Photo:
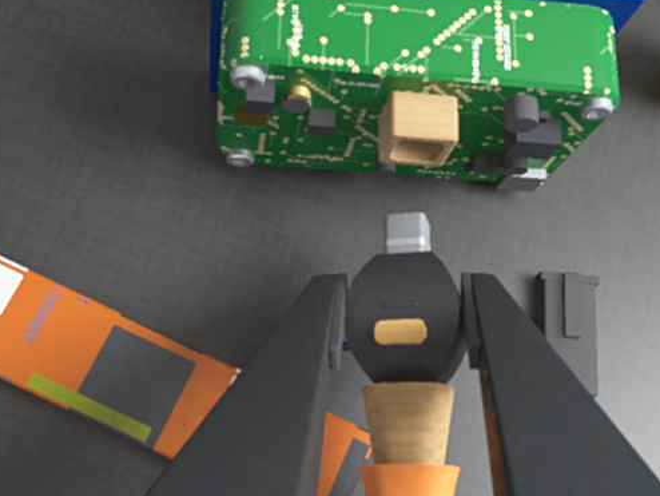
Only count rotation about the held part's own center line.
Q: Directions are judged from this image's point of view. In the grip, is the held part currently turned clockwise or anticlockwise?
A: Anticlockwise
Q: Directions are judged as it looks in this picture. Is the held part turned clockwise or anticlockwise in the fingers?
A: Anticlockwise
